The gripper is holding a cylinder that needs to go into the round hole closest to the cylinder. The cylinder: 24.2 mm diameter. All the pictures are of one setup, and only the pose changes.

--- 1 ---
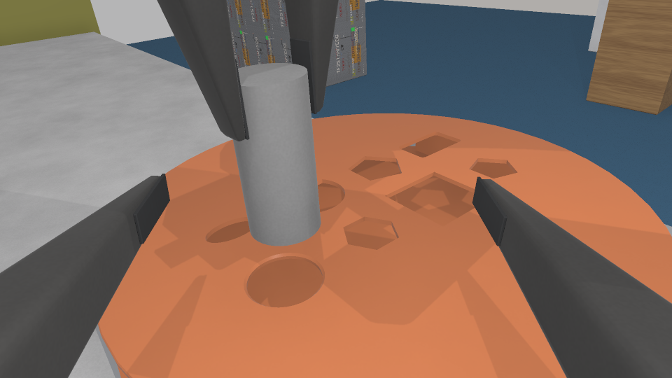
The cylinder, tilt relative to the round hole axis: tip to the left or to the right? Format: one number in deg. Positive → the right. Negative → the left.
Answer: 0
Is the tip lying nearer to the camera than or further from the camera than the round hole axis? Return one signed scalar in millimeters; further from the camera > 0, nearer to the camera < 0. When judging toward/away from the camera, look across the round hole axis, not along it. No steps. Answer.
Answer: 1
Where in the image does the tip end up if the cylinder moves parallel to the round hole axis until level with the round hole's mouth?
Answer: (292, 274)
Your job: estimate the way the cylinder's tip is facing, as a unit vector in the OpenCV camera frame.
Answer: [0.06, 0.87, 0.49]

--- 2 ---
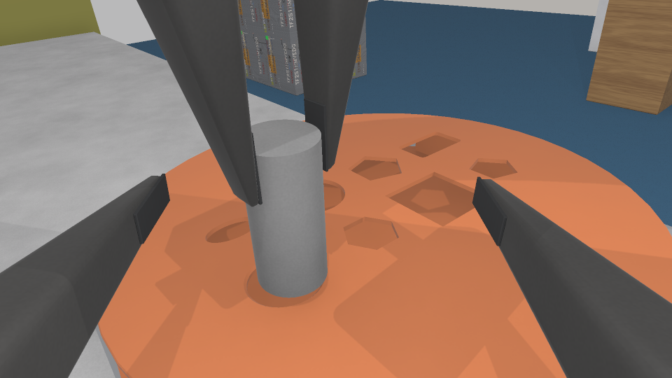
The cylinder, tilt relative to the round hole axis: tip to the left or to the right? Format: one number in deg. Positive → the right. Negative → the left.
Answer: -1
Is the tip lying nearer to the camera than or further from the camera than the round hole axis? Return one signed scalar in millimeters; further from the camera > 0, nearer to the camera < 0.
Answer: -5
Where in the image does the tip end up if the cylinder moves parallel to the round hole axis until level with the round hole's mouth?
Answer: (294, 285)
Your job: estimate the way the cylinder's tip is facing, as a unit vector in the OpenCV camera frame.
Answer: [0.02, 0.84, 0.54]
